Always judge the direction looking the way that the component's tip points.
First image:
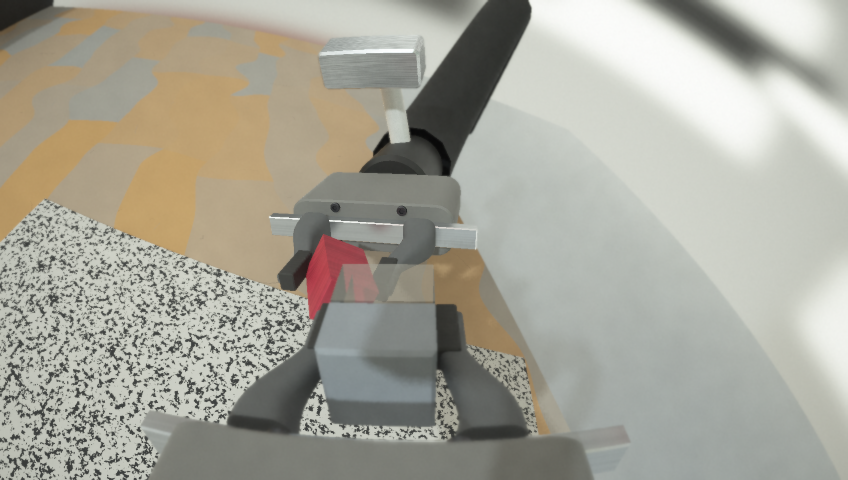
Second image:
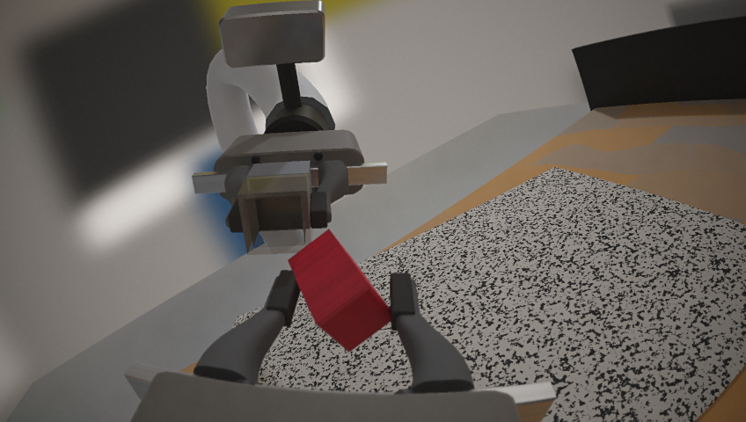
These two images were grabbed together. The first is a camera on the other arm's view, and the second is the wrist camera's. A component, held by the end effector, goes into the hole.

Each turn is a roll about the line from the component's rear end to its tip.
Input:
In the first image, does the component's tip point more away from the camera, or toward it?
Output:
Toward
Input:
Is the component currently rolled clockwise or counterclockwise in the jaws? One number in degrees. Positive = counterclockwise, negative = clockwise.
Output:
30
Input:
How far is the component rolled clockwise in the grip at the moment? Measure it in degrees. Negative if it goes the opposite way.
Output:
-30
